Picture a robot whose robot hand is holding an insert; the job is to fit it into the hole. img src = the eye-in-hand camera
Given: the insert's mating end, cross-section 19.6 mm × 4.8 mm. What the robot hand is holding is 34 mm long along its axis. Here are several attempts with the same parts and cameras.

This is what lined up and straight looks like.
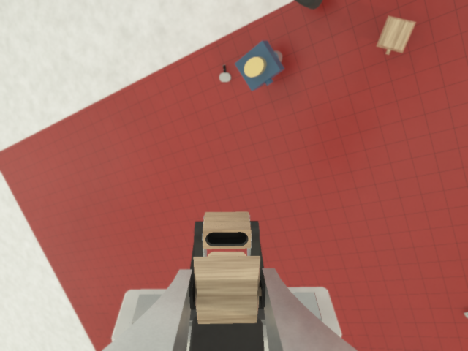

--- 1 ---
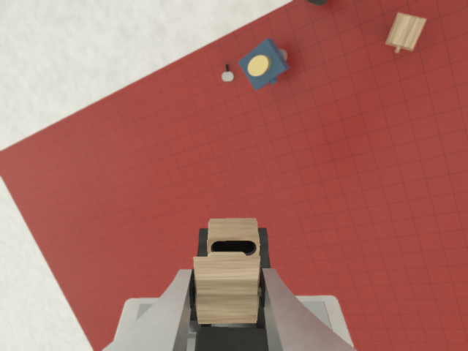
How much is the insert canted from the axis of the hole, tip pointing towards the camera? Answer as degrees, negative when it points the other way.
0
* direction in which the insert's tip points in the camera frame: [-0.02, -0.34, 0.94]
